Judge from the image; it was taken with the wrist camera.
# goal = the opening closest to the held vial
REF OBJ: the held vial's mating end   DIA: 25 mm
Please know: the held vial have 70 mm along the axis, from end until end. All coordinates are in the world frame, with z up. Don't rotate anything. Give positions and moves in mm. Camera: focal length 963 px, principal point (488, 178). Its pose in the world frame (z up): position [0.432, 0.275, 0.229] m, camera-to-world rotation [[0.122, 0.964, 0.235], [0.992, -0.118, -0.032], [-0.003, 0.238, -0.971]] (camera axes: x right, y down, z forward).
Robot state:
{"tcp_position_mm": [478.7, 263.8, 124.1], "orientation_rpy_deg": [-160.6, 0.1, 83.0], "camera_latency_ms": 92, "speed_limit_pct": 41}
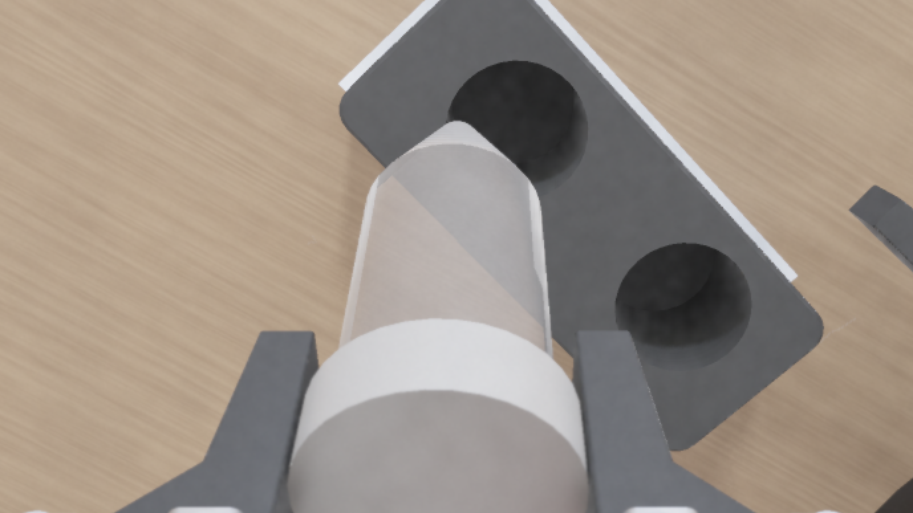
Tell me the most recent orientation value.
[-160.6, 0.1, 83.0]

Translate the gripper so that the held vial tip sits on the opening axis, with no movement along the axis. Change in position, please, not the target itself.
[3.8, 9.6, 0.0]

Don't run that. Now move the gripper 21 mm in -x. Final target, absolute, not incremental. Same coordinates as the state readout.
[457.7, 263.8, 124.1]
